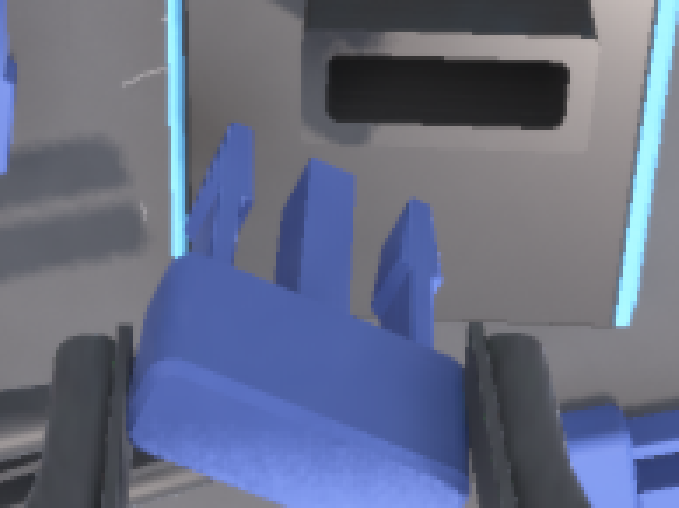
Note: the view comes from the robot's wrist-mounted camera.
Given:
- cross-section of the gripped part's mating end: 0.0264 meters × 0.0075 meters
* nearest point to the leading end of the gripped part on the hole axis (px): [449, 163]
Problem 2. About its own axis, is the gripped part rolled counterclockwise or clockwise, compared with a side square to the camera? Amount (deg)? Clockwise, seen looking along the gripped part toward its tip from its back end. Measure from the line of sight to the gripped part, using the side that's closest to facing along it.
clockwise, 21°
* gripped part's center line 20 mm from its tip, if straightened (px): [310, 291]
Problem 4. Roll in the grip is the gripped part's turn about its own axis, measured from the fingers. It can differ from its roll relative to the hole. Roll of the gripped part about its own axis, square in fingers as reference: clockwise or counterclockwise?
clockwise
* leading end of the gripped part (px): [318, 191]
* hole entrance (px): [446, 91]
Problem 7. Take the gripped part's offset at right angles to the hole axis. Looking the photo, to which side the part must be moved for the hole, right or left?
Right
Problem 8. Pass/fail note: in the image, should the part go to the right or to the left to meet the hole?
To the right
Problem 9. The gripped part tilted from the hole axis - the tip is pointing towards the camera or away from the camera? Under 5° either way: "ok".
ok
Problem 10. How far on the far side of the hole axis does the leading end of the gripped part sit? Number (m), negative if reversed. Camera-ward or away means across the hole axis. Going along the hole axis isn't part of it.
0.004
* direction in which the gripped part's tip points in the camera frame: [0.07, -0.56, 0.83]
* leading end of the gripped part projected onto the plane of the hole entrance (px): [324, 118]
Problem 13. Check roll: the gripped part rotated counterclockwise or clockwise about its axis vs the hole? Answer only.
clockwise
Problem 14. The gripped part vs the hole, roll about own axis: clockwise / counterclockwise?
clockwise
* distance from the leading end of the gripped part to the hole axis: 0.014 m
